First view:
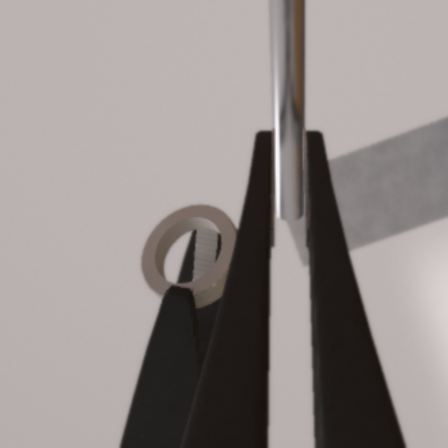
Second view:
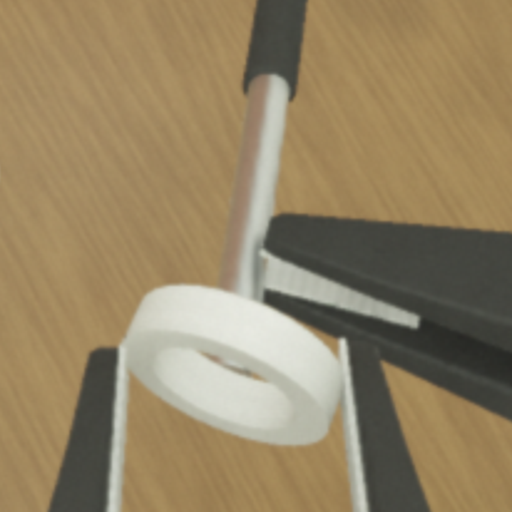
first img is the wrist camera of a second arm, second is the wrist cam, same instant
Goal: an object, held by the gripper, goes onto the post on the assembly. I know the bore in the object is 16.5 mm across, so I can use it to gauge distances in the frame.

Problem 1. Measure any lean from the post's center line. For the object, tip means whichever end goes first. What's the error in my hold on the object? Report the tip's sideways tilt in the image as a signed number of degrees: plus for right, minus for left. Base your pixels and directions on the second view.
14°

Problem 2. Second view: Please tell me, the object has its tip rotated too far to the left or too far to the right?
Too far to the right.

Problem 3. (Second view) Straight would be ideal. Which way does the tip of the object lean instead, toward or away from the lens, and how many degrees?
Toward the lens, 14°

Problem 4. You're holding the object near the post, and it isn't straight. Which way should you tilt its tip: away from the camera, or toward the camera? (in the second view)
away

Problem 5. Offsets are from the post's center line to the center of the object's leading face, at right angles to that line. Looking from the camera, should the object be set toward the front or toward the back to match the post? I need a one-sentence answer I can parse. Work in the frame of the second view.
It should be set toward the back.

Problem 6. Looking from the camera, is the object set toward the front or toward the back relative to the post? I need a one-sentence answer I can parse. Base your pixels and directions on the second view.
It is set toward the front.
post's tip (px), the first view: [290, 210]
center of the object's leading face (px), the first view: [188, 249]
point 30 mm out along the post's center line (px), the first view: [291, 297]
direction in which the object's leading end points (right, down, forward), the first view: [-0.27, -0.66, -0.70]
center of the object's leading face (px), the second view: [242, 345]
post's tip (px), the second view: [226, 380]
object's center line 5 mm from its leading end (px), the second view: [225, 385]
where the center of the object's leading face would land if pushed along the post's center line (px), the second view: [254, 259]
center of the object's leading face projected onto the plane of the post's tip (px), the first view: [182, 210]
